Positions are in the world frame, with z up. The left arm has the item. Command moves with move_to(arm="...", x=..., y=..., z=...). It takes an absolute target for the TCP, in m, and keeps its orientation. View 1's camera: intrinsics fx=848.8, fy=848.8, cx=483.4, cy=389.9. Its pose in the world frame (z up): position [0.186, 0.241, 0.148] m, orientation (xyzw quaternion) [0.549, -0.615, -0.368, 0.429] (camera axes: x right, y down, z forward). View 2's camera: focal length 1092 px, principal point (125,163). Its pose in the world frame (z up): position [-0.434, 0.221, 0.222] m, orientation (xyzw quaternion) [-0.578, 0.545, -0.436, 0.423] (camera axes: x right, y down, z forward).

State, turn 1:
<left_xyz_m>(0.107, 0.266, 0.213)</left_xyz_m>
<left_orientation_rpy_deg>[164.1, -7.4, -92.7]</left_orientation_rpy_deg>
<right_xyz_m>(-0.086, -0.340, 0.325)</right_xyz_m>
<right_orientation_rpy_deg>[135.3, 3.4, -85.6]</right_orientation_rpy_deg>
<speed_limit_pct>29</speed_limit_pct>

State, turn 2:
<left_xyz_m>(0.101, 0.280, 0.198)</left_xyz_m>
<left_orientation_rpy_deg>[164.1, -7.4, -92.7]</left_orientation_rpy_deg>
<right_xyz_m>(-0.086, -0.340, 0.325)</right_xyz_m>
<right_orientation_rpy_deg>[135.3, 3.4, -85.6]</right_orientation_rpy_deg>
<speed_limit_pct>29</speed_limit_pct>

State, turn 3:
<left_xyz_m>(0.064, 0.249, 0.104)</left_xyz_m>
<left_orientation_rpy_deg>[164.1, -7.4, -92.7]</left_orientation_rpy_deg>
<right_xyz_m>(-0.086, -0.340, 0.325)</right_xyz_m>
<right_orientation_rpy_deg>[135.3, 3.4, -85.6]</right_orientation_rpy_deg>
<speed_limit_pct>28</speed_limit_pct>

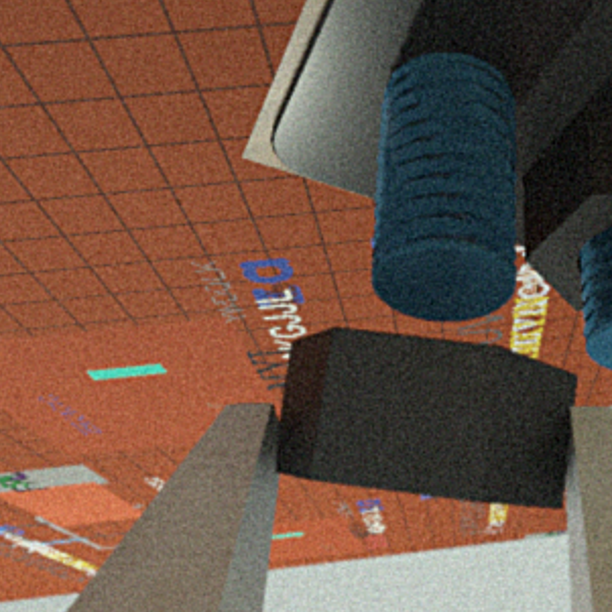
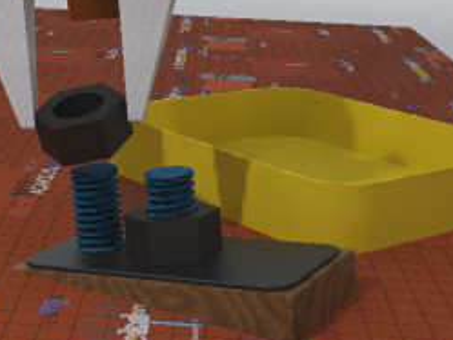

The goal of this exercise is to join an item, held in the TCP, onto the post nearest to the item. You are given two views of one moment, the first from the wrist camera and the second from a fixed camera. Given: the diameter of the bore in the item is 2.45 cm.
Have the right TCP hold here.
move_to(arm="right", x=-0.086, y=-0.340, z=0.325)
